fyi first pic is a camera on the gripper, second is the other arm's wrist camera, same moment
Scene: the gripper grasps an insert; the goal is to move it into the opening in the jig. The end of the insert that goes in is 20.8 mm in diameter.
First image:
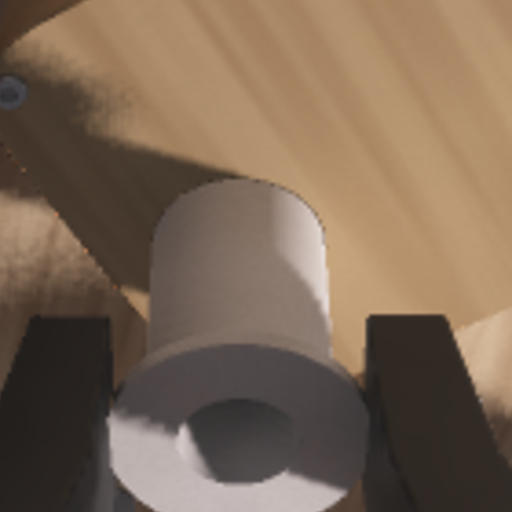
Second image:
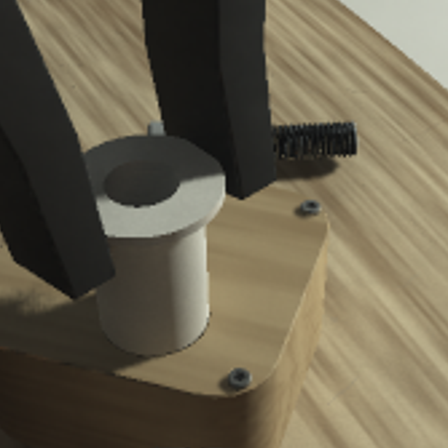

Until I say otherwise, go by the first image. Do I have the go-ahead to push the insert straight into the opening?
Yes. It's lined up and straight, so guide it straight in.

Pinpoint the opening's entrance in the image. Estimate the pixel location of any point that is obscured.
(239, 248)

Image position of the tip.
(238, 248)

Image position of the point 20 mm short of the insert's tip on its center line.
(238, 361)

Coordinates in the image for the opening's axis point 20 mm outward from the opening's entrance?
(239, 361)

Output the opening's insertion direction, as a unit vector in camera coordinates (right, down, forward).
[-0.01, -0.61, 0.79]

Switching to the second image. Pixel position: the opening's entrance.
(154, 315)

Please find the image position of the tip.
(154, 315)

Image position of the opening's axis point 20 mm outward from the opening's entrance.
(147, 238)

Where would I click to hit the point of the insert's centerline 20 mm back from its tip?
(146, 237)

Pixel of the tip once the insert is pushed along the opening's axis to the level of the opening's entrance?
(154, 315)

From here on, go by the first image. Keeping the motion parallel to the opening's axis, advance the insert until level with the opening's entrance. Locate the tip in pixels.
(238, 248)
